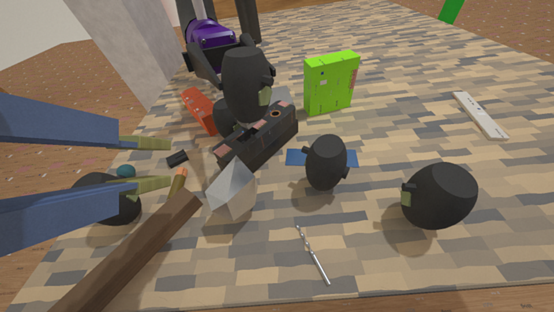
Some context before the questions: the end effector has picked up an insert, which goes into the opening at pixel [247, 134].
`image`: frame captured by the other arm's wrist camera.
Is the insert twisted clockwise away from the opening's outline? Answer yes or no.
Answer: No

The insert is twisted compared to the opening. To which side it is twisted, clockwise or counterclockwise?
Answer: Counterclockwise

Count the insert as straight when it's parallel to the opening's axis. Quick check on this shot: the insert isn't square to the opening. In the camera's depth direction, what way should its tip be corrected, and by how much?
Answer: Away from the camera, 2.7°

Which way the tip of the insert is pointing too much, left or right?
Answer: It points too much to the left.

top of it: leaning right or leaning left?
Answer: right

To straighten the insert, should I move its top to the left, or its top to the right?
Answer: Top to the left

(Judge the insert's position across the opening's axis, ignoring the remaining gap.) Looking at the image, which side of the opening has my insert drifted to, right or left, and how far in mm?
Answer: Right, 8 mm

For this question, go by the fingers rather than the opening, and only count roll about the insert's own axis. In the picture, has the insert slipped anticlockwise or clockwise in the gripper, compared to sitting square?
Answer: anticlockwise

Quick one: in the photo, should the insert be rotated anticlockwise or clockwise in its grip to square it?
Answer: It should be rotated clockwise in its grip.

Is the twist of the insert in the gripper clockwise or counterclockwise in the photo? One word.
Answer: counterclockwise

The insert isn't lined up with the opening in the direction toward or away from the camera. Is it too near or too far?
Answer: Too near

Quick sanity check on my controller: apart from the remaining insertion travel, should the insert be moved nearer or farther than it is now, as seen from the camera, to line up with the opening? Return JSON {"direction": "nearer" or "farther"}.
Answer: {"direction": "farther"}

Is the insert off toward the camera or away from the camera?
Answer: toward the camera
